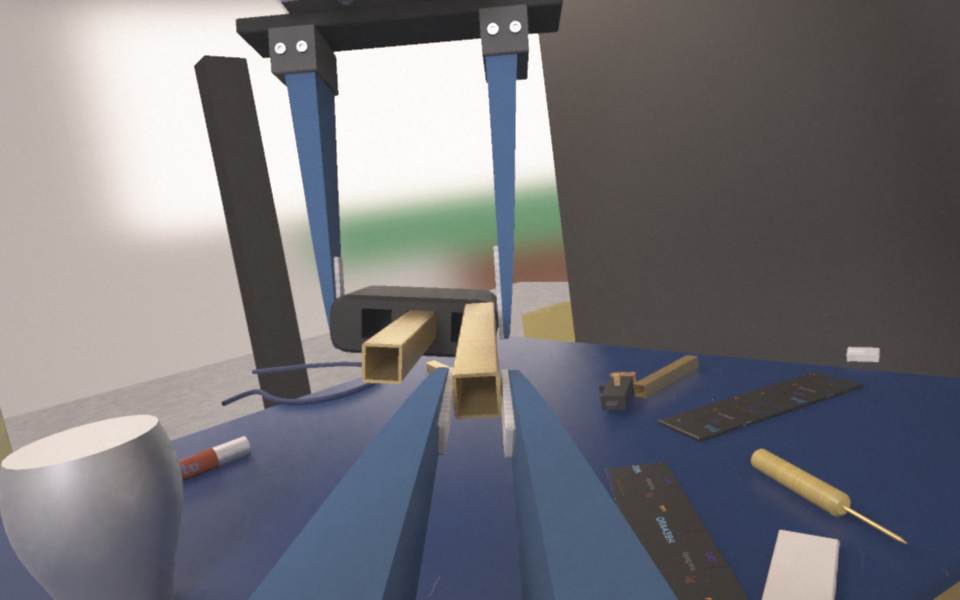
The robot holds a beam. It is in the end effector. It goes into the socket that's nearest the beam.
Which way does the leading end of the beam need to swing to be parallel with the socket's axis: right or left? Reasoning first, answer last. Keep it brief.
Leading end at x=480, y=317
50 mm back along its center line: x=478, y=357
If it were straight, that would be at x=468, y=345
The difference has a component of 10.5 px right
At about 3.84 px/mm, that's 10.5 / 3.84 = 2.7 mm
Its back end leans asin(2.7 / 50) = 3° that way, so its leading end points left
Final answer: Right
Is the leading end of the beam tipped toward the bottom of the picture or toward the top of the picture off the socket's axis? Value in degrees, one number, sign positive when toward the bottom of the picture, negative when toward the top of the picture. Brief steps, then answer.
Leading end at x=480, y=317
50 mm back along its center line: x=478, y=357
If it were straight, that would be at x=468, y=345
The difference has a component of 12.6 px toward the bottom of the picture
At about 3.79 px/mm, that's 12.6 / 3.79 = 3.3 mm
Its back end leans asin(3.3 / 50) = 4° that way, so its leading end points toward the top of the picture
Final answer: -4
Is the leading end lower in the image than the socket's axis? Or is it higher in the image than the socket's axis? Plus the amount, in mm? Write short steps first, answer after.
Leading end at x=480, y=317, socket at x=466, y=327
Gap along the axis ≈ 0.7 mm
Pushed straight in, it lands at x=480, y=317
Its miss has a component of 10.8 px toward the top of the picture
Scale that way ≈ 2.85 px/mm
Offset = 10.8 / 2.85 = 3.8 mm
Final answer: Higher, 3.8 mm
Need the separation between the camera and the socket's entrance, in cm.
20.1 cm
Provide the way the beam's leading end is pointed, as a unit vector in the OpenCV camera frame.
[0.01, -0.18, 0.98]
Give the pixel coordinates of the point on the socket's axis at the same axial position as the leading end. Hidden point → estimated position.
x=466, y=328
